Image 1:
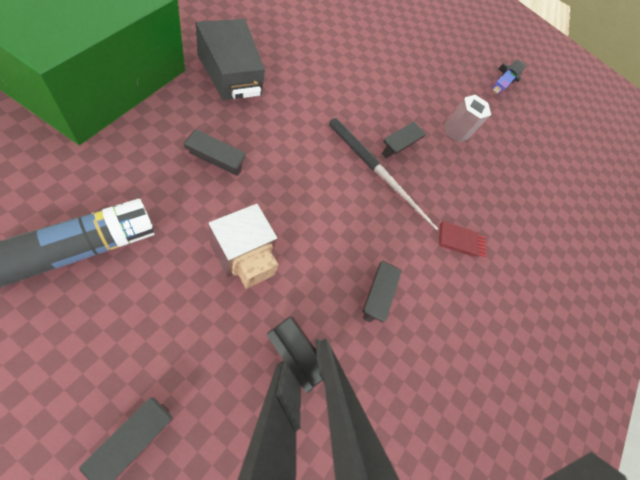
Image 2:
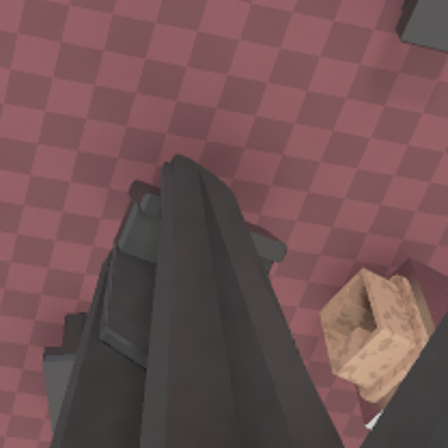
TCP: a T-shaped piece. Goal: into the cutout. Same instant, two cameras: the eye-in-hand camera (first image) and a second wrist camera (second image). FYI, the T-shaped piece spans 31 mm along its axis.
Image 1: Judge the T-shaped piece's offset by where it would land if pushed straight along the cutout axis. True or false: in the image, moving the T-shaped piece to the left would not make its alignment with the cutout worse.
False

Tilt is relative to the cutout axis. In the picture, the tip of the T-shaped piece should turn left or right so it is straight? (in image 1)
right

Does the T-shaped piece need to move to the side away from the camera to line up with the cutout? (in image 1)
Yes

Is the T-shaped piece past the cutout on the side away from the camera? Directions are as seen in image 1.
No

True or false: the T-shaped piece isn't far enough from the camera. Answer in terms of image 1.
True
